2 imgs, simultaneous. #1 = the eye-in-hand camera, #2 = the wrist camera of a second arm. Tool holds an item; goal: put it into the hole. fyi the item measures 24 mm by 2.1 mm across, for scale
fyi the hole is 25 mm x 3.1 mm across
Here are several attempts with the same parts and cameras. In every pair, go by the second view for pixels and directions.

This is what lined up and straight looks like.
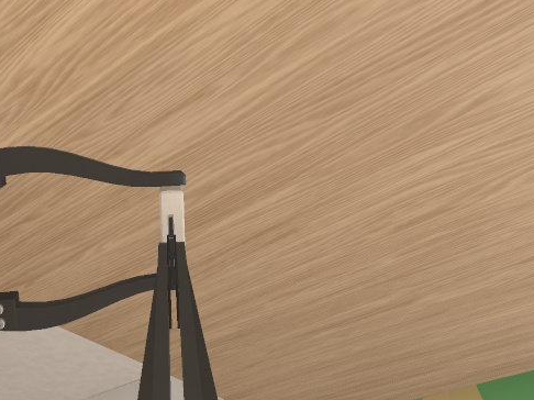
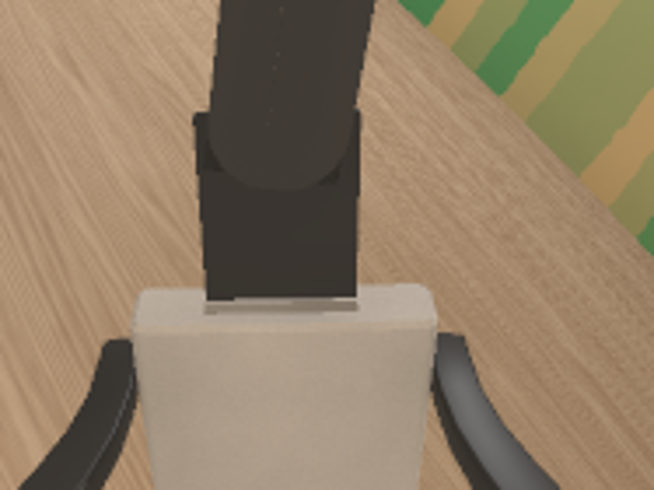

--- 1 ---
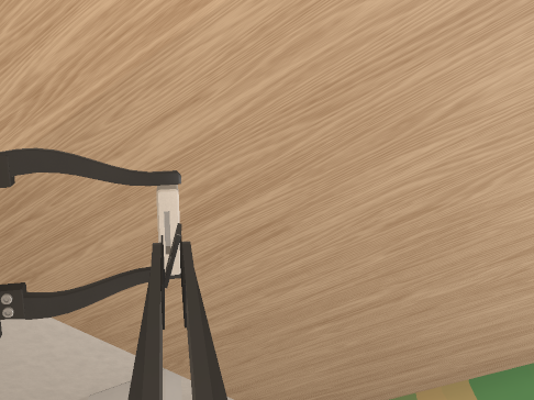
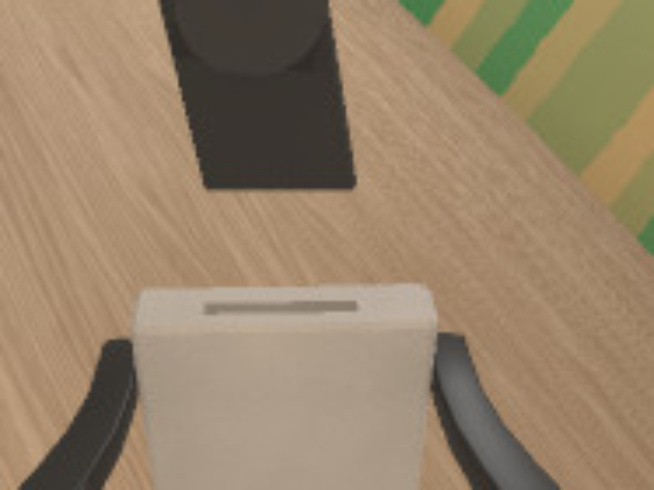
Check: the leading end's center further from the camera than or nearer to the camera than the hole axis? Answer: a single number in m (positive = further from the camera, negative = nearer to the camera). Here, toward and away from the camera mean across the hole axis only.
0.003
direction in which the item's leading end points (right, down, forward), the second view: [0.19, 0.83, 0.52]
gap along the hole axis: 0.020 m

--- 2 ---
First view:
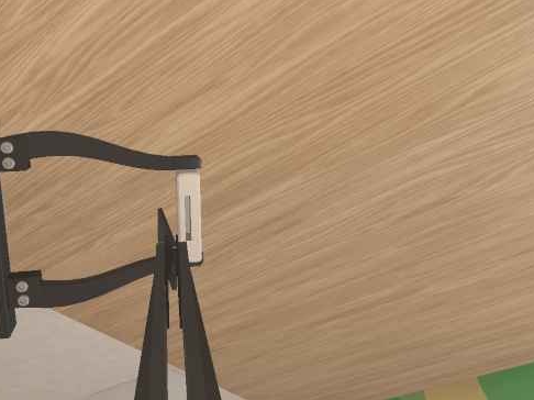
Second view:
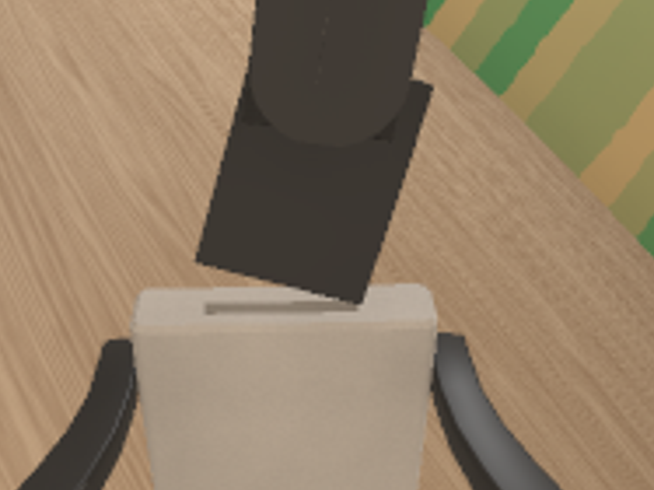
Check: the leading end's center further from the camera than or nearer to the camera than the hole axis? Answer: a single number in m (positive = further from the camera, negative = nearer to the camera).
-0.015
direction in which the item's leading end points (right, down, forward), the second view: [-0.26, 0.92, 0.30]
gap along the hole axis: 0.015 m
